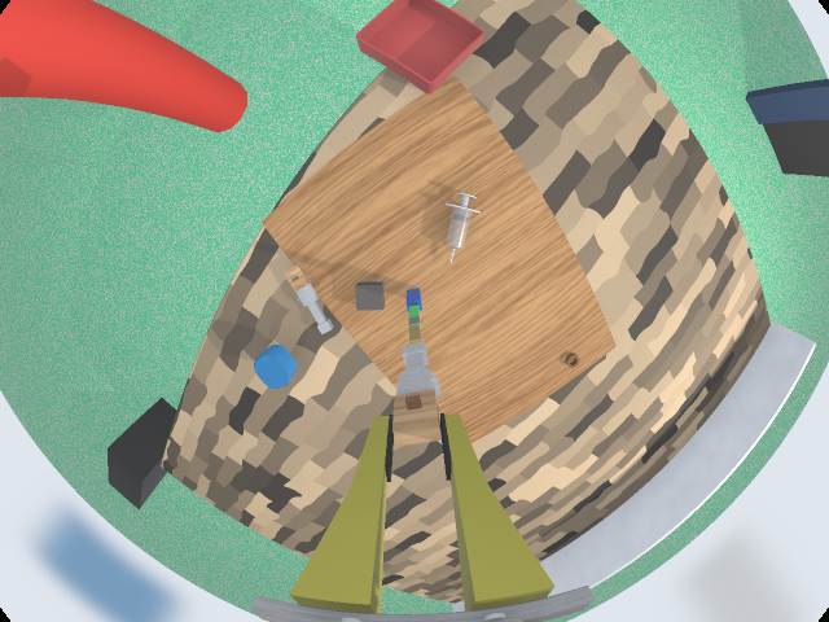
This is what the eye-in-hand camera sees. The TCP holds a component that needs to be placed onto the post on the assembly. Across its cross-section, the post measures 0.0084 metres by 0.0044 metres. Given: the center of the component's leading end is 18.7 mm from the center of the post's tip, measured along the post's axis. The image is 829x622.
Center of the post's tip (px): x=415, y=342
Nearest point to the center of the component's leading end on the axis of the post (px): x=415, y=352

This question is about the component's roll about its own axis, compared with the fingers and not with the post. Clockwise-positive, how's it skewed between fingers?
-9.7°

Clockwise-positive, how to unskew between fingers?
+9.7°
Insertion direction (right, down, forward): [-0.01, -0.30, 0.95]
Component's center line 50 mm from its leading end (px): x=416, y=388
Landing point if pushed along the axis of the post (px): x=415, y=341
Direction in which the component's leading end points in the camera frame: [-0.01, -0.30, 0.95]
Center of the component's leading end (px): x=415, y=351
